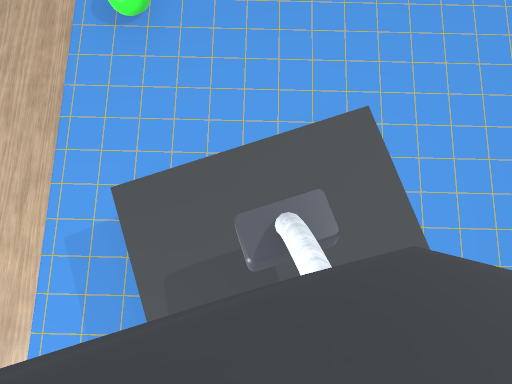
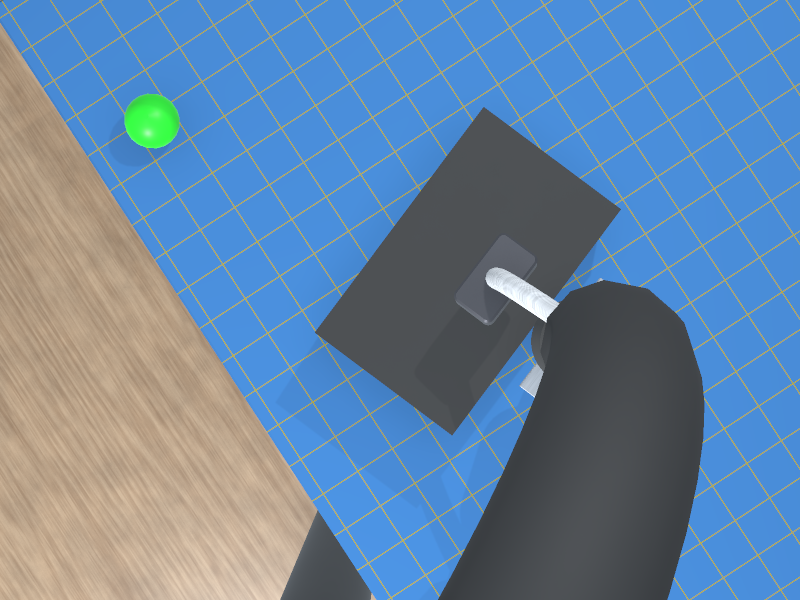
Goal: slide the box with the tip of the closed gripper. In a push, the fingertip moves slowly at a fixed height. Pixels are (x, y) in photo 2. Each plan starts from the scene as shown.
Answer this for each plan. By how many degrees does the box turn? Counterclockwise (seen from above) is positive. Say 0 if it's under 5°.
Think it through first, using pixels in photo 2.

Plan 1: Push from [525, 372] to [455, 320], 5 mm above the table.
Center of mass: [464, 272]
Looking along the push, its line passes 32 mm left of the center of mass.
Pushing on the left turns it clockwise.
Answer: -15

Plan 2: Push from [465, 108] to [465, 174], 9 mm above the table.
Center of mass: [464, 272]
Looking along the push, its line passes 2 mm left of the center of mass.
The fingertip meets that side 53° from head-on, so it slides along it, and the force ends up left of the center of mass.
That turns it clockwise.
Answer: -10

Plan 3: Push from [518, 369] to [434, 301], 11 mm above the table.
Center of mass: [464, 272]
Looking along the push, its line passes 30 mm left of the center of mass.
Pushing on the left turns it clockwise.
Answer: -22
